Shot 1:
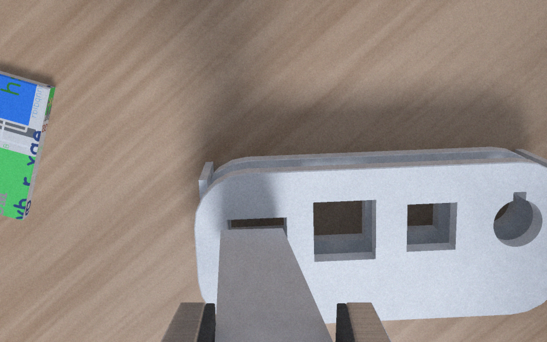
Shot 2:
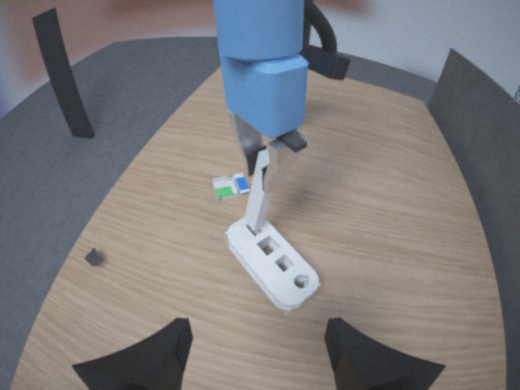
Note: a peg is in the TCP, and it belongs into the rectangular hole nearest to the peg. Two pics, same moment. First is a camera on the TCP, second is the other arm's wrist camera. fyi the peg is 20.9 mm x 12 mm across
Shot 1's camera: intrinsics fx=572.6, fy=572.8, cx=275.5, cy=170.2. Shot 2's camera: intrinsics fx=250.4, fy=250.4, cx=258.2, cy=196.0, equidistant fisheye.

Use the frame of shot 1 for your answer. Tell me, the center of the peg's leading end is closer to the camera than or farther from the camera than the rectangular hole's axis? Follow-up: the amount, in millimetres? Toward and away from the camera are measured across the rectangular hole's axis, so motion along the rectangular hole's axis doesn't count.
Farther, 0.5 mm
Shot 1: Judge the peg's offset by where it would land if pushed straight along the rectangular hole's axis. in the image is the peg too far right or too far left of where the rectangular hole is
too far left
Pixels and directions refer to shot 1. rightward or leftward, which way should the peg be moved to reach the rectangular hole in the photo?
rightward
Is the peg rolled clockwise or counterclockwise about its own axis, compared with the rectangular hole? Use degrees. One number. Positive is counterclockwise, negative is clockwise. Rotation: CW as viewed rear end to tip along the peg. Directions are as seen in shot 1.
-2
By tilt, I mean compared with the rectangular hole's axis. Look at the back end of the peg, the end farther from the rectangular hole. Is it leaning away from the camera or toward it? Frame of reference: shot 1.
Toward it
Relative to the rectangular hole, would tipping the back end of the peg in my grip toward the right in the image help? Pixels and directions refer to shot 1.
No
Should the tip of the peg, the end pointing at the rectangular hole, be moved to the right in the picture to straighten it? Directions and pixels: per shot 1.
Yes
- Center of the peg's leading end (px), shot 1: [252, 246]
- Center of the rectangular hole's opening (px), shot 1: [257, 235]
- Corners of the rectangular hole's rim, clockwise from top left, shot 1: [226, 219], [286, 217], [287, 250], [228, 252]
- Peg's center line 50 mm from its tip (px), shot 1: [260, 295]
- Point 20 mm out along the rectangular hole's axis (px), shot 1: [257, 256]
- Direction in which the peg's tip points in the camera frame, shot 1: [-0.08, -0.12, 0.99]
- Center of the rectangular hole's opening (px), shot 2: [253, 228]
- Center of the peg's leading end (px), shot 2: [252, 223]
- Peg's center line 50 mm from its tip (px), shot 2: [259, 198]
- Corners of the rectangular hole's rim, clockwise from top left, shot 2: [245, 225], [252, 220], [262, 231], [254, 236]
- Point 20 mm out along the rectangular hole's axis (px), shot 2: [254, 219]
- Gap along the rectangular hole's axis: 9.7 mm
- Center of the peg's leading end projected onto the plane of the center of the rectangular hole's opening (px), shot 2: [252, 227]
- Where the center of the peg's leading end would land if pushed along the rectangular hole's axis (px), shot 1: [252, 236]
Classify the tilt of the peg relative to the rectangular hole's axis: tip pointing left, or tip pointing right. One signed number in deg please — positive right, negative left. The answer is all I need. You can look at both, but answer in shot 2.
-7
